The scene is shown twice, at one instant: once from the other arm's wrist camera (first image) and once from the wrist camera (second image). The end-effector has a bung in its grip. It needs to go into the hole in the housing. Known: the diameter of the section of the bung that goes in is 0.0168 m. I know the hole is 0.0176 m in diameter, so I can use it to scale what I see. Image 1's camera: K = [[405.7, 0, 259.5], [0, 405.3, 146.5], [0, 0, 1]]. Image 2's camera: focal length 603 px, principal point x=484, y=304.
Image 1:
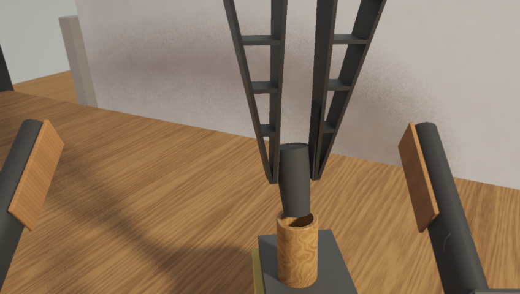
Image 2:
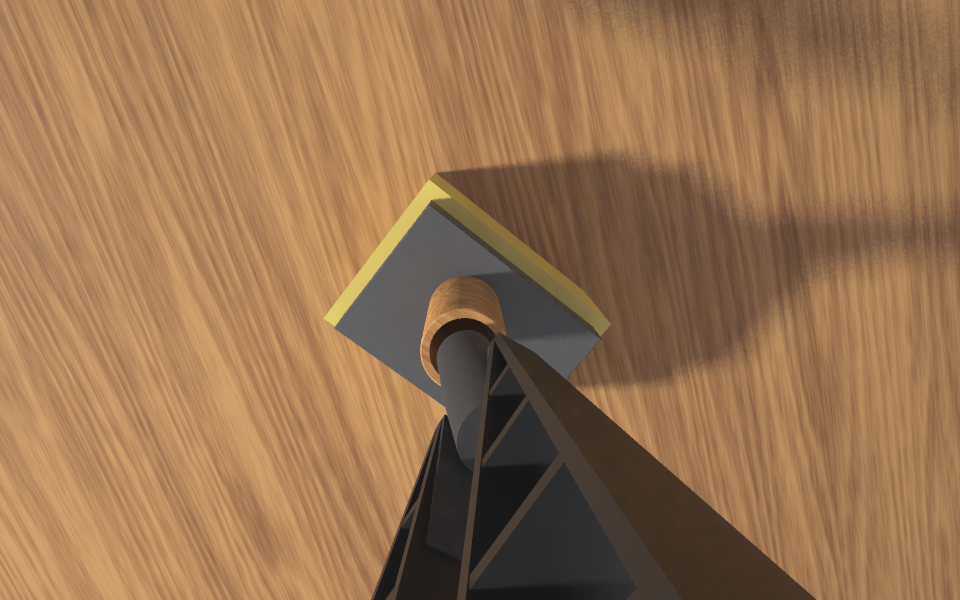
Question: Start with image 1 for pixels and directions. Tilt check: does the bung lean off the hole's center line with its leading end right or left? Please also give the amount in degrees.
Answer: right, 4.2°

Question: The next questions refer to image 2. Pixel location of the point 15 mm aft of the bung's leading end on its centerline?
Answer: x=478, y=385

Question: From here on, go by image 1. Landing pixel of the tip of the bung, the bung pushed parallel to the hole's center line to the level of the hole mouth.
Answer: x=297, y=217

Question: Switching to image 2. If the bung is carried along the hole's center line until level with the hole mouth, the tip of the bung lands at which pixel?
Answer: x=464, y=352

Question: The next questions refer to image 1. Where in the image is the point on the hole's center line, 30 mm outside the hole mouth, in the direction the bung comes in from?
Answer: x=296, y=167

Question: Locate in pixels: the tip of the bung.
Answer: x=296, y=212

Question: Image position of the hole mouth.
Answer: x=297, y=217

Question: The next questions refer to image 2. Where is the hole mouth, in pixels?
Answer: x=464, y=351

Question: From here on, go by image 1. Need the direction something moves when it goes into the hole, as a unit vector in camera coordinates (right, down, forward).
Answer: [0.04, 0.91, 0.40]

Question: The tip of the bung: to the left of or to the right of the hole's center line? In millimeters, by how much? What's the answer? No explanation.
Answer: 0 mm

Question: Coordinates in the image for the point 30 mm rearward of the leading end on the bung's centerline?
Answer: x=292, y=157

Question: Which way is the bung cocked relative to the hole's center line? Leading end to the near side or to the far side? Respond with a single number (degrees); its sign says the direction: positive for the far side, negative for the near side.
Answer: -12.1

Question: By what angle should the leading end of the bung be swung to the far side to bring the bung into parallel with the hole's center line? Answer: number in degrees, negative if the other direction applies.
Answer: +12.1

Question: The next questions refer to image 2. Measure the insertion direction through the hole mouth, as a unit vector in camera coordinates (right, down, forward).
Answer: [-0.03, -0.26, 0.97]

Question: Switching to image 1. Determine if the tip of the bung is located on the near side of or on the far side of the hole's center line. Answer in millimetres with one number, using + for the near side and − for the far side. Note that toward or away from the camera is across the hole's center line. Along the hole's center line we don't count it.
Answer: 0

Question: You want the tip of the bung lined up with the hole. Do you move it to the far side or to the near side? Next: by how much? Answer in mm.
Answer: 0 mm

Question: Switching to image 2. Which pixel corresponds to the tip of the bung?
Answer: x=464, y=356

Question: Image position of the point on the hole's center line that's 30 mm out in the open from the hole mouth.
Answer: x=465, y=401

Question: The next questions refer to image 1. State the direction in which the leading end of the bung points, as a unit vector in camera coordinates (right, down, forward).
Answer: [0.10, 0.98, 0.20]
